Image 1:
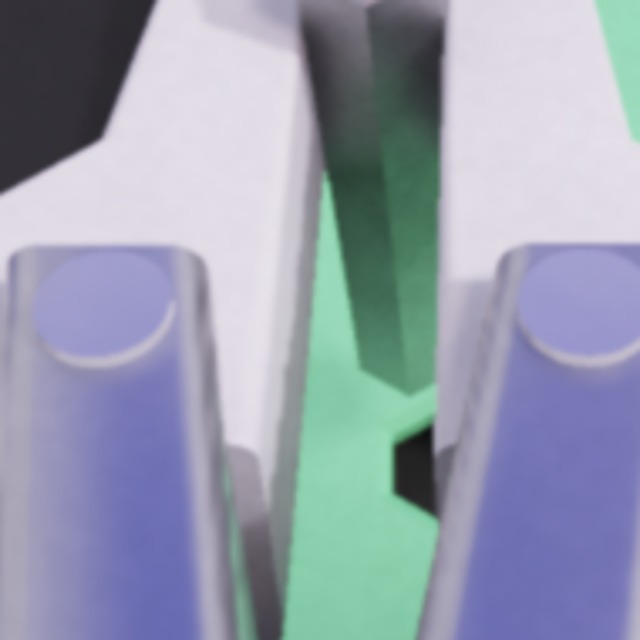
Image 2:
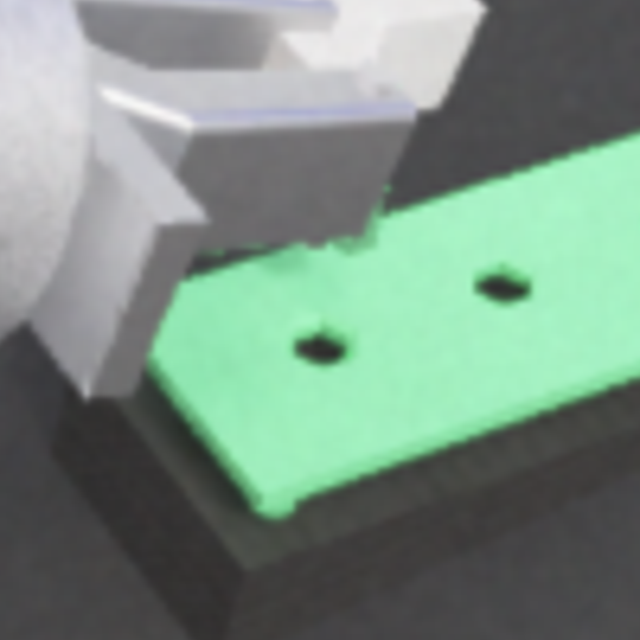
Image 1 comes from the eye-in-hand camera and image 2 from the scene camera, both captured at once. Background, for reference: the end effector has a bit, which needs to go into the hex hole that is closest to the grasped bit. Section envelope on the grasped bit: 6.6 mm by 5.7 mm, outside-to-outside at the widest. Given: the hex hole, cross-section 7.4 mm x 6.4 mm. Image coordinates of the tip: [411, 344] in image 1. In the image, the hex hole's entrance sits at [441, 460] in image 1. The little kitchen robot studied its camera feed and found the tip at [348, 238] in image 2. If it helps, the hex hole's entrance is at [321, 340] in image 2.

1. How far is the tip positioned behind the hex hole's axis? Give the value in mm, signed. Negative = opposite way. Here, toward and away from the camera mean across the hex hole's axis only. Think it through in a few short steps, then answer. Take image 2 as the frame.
Image 2: tip at [348, 238], hex hole at [321, 340]
Image 1: tip at [411, 344], hex hole at [441, 460]
Let g be the gap along the axis, d the offset away from image 2's camera, and s the offset to the right in image 2
s ≈ 1.1 mm
In image 2 it looks 11.2 mm out along the axis: 0.73 g + 0.68 d = 11.2
In image 1 it looks -1.2 mm across the axis (right is positive): -0.73 d + 0.68 s = -1.2
Solving: g = 12.9 mm, d = 2.7 mm
=> 2.7

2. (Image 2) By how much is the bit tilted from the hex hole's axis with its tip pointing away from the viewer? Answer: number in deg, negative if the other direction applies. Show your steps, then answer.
If it were straight, the bit would be seen about 49° from end-on
It's seen about 49° from end-on
Its back end leans 49 - 49 = 0°
=> 0
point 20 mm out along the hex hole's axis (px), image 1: [431, 337]
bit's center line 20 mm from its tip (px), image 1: [394, 188]
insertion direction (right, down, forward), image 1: [0.01, 0.51, 0.86]
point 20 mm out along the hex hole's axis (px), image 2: [344, 202]
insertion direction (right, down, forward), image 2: [-0.16, 0.76, 0.63]
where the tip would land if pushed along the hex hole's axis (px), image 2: [334, 325]
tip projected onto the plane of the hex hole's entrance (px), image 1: [419, 422]
